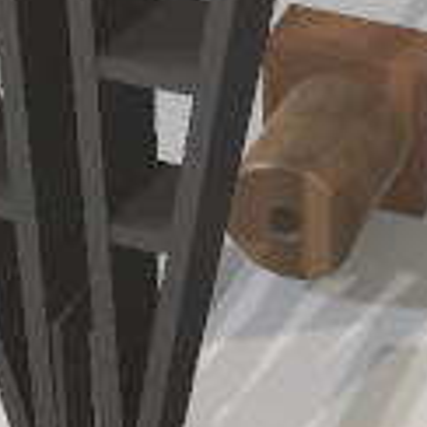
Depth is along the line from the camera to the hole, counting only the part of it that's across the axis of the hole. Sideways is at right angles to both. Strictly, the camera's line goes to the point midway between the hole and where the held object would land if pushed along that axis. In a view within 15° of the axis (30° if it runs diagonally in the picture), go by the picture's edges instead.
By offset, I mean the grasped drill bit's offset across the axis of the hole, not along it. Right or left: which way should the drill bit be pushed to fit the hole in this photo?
It should be pushed to the right.
